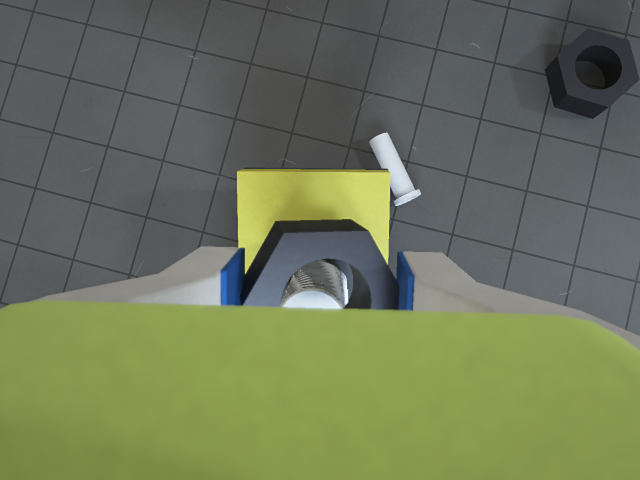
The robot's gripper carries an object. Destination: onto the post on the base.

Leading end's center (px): (313, 283)
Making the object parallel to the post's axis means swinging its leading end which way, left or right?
Right
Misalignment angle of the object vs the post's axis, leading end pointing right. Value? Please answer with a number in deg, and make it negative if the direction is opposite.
-13
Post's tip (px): (311, 322)
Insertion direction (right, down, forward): [0.05, -0.18, 0.98]
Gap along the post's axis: 16.0 mm
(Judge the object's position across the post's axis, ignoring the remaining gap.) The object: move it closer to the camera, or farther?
Farther
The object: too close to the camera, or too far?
Too close
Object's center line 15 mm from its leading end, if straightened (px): (309, 301)
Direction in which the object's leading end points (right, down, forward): [-0.18, -0.19, 0.97]
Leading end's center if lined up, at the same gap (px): (307, 342)
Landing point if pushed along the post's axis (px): (316, 268)
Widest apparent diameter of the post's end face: 65 px
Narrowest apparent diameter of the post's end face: 61 px
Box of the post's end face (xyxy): [279, 290, 343, 352]
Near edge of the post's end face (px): (318, 291)
